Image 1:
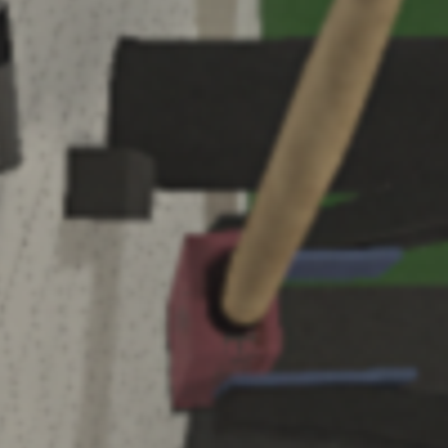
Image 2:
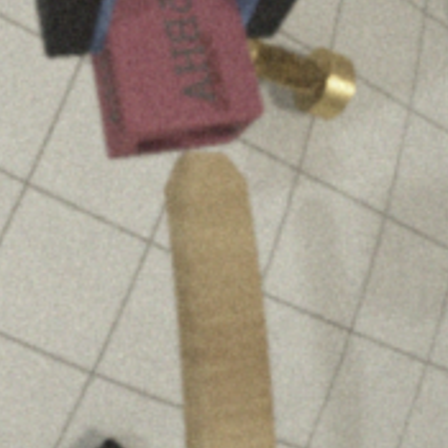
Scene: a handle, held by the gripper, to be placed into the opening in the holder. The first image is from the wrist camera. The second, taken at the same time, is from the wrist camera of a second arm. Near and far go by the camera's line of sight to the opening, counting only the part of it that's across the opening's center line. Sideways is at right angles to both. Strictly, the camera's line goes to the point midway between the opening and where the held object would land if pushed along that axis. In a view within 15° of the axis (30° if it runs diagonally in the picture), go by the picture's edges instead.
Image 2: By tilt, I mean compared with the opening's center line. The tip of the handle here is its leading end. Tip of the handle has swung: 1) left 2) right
2
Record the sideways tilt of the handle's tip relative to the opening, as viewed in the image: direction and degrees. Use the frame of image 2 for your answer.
Right, 3°
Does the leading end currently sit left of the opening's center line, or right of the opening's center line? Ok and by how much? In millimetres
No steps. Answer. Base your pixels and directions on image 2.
Right, 1.8 mm
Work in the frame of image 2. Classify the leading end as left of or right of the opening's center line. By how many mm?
Right, 1.8 mm
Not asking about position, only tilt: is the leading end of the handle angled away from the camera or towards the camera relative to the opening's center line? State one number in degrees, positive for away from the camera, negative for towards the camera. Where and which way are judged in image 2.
4
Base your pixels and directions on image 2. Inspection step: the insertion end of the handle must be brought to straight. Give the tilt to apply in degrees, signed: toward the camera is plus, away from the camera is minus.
4°
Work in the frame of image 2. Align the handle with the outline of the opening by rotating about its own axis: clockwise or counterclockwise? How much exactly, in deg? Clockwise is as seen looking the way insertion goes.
Counterclockwise, 16 deg
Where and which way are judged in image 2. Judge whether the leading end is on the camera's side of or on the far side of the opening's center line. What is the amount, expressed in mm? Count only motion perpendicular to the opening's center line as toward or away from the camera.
Camera's side, 0.8 mm
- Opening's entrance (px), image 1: (232,290)
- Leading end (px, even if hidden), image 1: (244,293)
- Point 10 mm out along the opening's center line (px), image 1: (240,269)
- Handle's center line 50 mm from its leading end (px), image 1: (315,130)
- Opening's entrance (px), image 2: (184,139)
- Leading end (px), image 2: (202,156)
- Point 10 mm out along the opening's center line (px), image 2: (198,210)
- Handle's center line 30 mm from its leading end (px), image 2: (227,382)
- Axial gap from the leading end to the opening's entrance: 3.1 mm
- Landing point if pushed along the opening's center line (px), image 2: (197,134)
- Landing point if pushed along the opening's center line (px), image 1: (242,299)
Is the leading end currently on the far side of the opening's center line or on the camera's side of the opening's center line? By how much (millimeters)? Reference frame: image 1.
Camera's side, 0.7 mm
